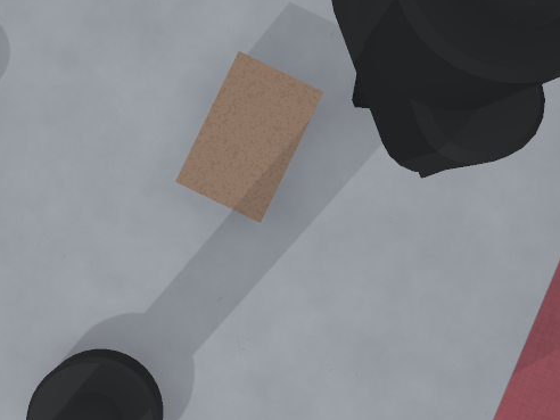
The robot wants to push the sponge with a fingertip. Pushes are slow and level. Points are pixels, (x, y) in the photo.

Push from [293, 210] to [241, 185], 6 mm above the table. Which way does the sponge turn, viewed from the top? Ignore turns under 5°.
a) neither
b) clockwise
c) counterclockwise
b
